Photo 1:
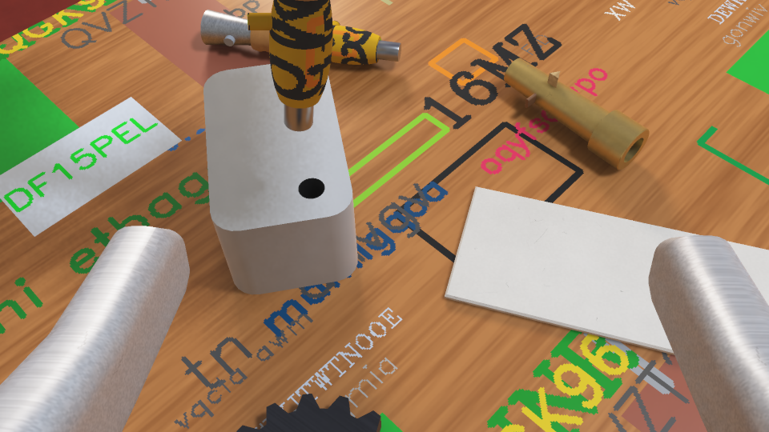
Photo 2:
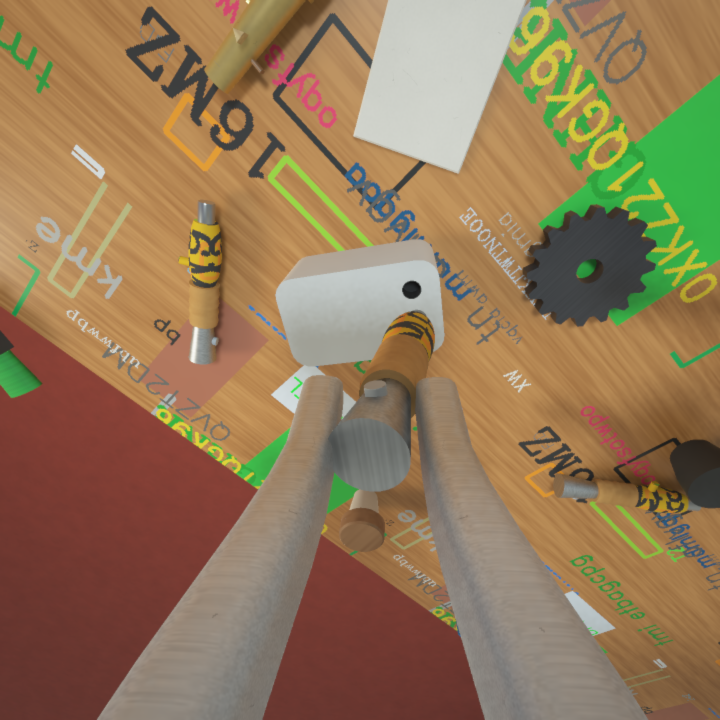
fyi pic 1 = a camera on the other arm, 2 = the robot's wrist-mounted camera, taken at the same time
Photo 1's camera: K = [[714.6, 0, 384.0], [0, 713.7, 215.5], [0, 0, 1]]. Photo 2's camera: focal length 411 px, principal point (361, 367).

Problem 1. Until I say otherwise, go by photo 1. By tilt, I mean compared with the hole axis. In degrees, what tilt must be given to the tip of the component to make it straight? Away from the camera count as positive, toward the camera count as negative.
+6°
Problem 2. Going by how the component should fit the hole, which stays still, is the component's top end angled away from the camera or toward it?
The top end is angled 6 degrees away from the camera.
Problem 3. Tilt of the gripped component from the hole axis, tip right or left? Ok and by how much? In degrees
8° left
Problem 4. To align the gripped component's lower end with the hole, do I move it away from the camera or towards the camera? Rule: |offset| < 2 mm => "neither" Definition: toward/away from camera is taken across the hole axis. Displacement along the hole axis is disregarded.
neither
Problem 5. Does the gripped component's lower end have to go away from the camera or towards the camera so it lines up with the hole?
away
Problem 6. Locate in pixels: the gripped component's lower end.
(298, 122)
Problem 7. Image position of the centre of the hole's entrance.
(311, 188)
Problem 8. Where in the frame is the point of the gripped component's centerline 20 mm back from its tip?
(300, 51)
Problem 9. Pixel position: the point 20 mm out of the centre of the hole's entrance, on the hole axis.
(303, 138)
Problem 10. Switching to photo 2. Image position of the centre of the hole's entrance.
(411, 289)
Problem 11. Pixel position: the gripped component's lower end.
(416, 320)
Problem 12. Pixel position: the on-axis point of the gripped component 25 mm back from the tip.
(407, 346)
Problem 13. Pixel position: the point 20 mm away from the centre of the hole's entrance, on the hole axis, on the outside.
(412, 310)
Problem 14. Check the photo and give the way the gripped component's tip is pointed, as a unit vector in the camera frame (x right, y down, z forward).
[0.22, -0.38, 0.90]
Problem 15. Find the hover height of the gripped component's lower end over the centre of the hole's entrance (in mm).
26.8
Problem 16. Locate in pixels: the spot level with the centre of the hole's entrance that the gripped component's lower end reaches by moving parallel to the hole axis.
(415, 291)
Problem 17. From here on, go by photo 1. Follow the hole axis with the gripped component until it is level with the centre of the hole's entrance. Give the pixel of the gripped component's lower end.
(309, 192)
